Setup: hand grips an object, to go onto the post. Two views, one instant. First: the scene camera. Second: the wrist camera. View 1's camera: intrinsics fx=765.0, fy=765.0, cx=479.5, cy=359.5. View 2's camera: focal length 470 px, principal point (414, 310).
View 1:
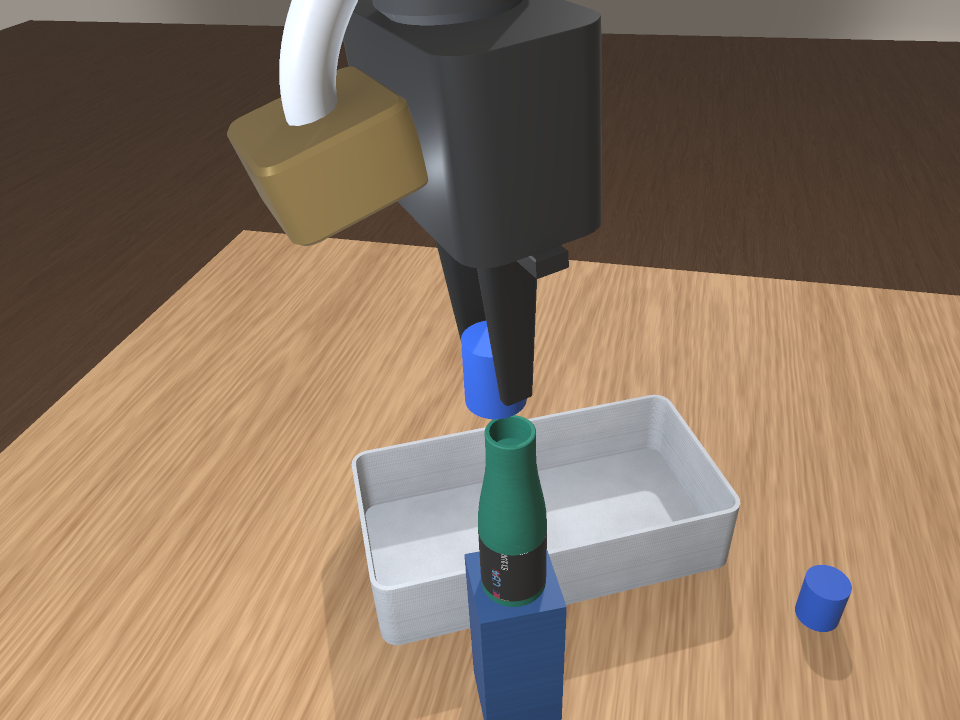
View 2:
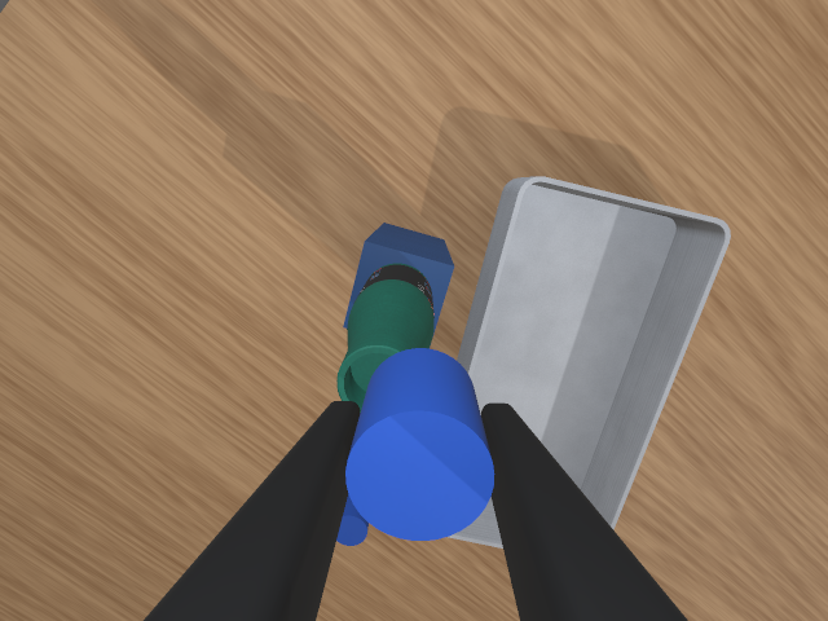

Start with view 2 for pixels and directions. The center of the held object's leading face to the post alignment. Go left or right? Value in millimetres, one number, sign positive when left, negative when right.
9.7

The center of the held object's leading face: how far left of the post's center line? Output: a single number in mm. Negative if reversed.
-9.7

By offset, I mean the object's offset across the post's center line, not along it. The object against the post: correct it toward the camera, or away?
away

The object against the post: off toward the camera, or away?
toward the camera

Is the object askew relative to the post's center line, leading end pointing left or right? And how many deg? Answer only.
0°
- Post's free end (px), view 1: (510, 431)
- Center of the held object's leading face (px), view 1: (495, 399)
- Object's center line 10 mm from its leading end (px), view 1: (495, 378)
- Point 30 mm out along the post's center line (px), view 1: (508, 365)
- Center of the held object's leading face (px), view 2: (420, 398)
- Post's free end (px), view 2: (377, 385)
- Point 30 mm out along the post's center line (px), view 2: (361, 459)
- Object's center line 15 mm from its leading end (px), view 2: (420, 435)
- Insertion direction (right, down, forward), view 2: [0.02, -0.26, 0.97]
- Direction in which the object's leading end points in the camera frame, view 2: [0.02, -0.26, 0.97]
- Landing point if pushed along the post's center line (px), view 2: (420, 383)
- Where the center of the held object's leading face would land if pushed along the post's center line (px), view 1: (496, 416)

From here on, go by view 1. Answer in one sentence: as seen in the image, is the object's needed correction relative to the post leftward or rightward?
Its needed correction is rightward.

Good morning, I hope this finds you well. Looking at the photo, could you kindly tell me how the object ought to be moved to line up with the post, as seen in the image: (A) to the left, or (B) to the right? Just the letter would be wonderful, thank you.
B
